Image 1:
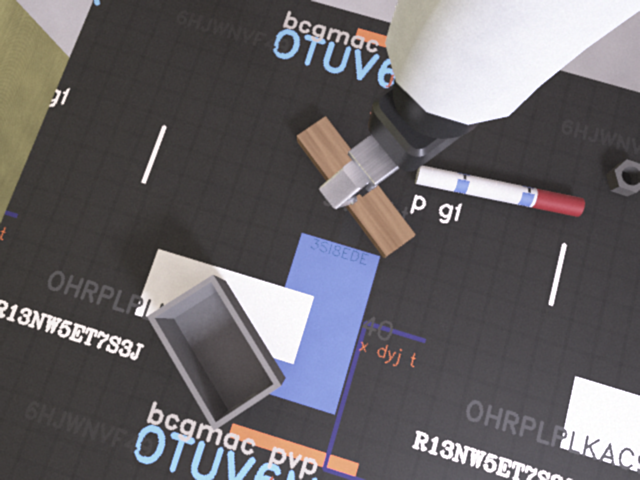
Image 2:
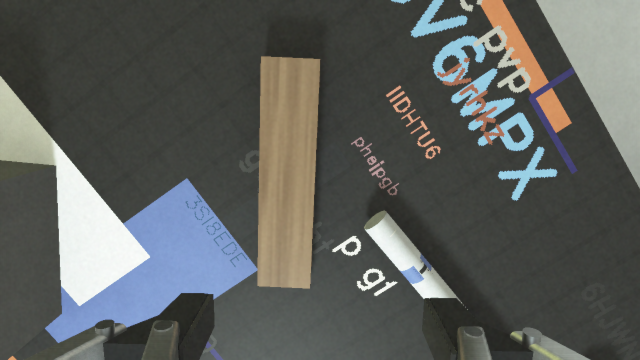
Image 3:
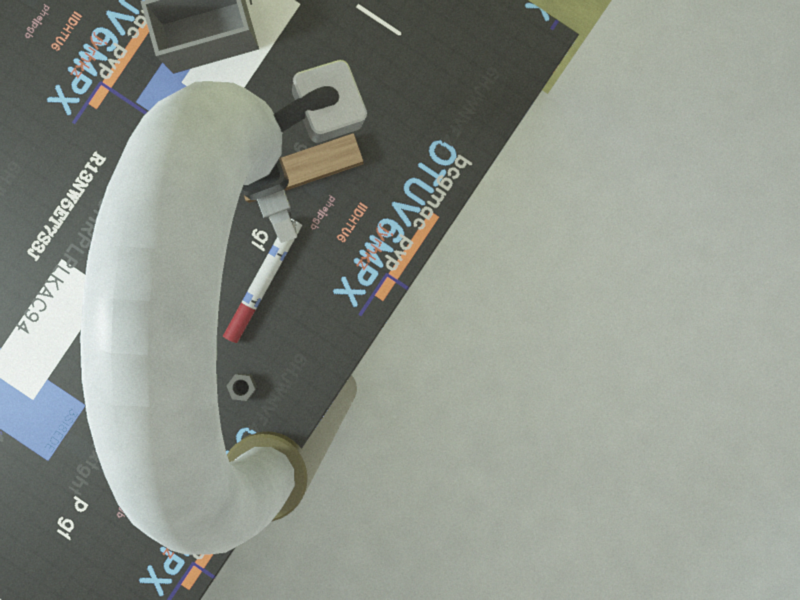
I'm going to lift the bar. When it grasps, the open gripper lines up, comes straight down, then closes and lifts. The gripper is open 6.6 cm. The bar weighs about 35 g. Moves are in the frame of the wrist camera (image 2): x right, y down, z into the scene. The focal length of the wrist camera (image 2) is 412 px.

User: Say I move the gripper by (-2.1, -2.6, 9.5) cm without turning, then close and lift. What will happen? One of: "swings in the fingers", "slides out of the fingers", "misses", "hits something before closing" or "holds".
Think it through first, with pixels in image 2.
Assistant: Open fingertips: (221, 208) and (341, 210)
Their height above the table: 1.7 cm
Way in: clear.
Between the pads: nothing. They close 0.2 cm short of it.
Answer: misses

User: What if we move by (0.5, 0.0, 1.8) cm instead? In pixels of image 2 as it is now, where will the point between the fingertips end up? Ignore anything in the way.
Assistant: (332, 296)

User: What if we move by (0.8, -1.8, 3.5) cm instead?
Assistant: (337, 239)

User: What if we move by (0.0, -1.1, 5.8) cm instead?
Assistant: (319, 248)
